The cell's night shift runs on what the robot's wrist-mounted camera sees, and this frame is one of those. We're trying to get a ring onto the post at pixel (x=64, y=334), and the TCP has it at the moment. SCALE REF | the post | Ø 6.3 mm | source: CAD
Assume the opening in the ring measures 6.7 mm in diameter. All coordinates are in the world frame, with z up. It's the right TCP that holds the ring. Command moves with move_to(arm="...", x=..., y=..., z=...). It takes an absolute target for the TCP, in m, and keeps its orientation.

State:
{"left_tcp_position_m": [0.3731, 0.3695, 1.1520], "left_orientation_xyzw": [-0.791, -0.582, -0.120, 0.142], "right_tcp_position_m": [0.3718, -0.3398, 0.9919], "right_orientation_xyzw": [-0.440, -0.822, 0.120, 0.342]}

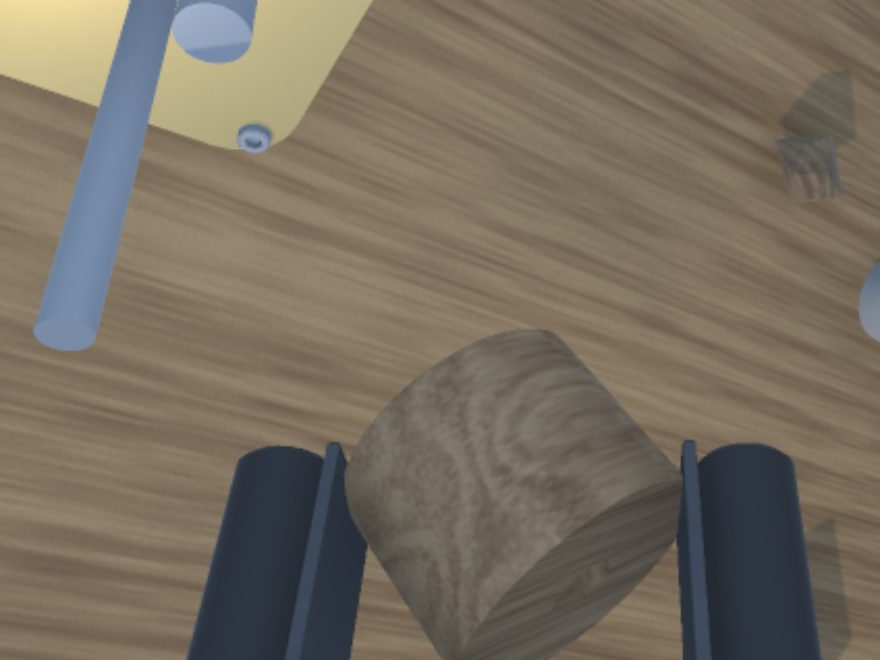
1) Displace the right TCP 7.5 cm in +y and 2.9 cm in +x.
move_to(arm="right", x=0.4008, y=-0.2648, z=0.9919)
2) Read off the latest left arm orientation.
[-0.791, -0.582, -0.120, 0.142]
